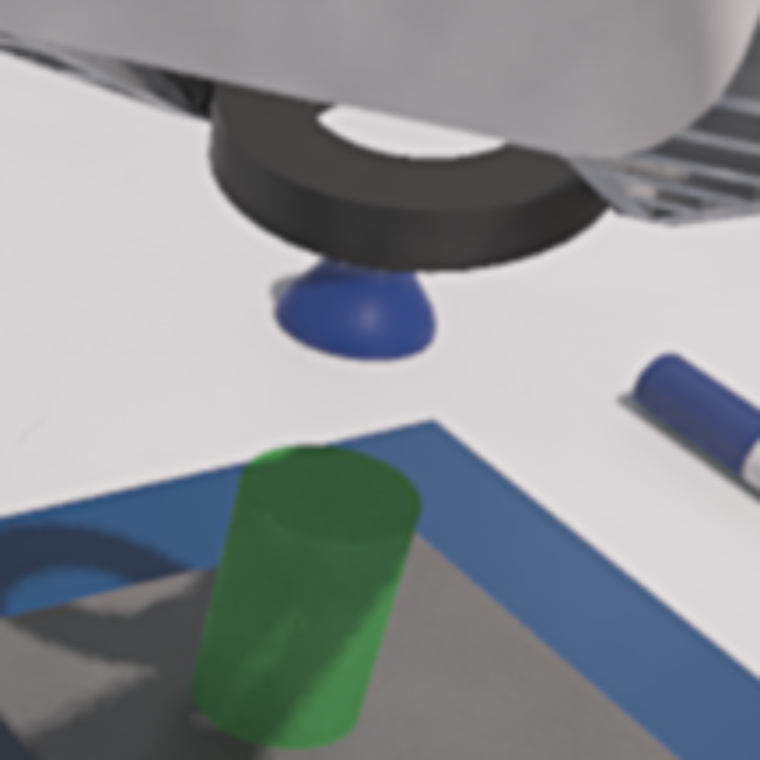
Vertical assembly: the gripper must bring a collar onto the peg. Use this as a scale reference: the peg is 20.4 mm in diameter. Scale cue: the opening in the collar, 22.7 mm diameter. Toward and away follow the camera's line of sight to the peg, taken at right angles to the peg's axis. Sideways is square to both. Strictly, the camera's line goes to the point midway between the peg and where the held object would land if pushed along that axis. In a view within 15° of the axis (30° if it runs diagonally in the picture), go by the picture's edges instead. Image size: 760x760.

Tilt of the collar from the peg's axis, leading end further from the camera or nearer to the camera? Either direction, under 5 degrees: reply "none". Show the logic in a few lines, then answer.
Leading end at [412, 155]
10 mm back along its center line: [429, 65]
If it were straight, that would be at [437, 58]
The difference has a component of 6.4 px nearer to the camera
At about 3.97 px/mm, that's 6.4 / 3.97 = 1.6 mm
Its top leans asin(1.6 / 10) = 9° that way, so its leading end points further from the camera
Answer: further
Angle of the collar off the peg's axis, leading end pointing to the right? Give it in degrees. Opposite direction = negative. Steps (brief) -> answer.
Leading end at [412, 155]
10 mm back along its center line: [429, 65]
If it were straight, that would be at [437, 58]
The difference has a component of 6.0 px to the left
At about 10.56 px/mm, that's 6.0 / 10.56 = 0.6 mm
Its top leans asin(0.6 / 10) = 3° that way, so its leading end points to the right
Answer: 3
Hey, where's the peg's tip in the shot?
[330, 491]
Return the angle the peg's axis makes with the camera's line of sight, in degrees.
59
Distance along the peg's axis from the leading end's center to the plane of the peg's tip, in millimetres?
39.7 mm
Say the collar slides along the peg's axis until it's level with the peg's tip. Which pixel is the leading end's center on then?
[323, 490]
